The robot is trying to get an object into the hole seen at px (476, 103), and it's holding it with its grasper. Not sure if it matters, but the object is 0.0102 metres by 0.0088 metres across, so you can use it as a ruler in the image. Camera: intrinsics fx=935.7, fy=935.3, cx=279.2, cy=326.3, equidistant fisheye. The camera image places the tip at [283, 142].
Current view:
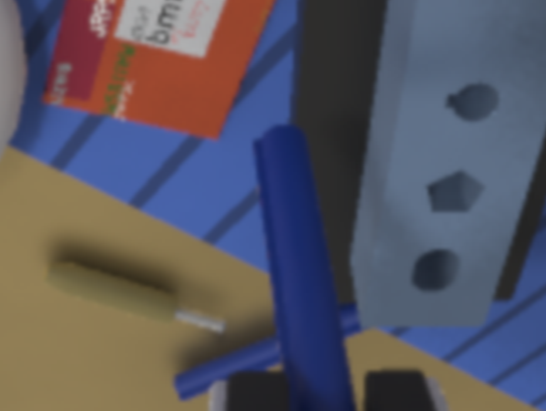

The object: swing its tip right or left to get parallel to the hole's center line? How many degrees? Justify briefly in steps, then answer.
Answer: Tip at [283, 142]
50 mm back along its center line: [317, 350]
If it were straight, that would be at [304, 351]
The difference has a component of 13.3 px right
At about 6.49 px/mm, that's 13.3 / 6.49 = 2.0 mm
Its rear end leans asin(2.0 / 50) = 2° that way, so its tip points left
So: Right, 2°
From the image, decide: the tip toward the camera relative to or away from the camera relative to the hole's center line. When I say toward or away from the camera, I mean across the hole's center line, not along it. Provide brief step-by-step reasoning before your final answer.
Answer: Tip at [283, 142], hole at [476, 103]
Gap along the axis ≈ 14.7 mm
Pushed straight in, it lands at [278, 95]
Its miss has a component of 50.1 px toward the camera
Scale that way ≈ 3.85 px/mm
Offset = 50.1 / 3.85 = 13.0 mm
So: Toward
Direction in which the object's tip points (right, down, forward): [-0.10, -0.77, 0.63]
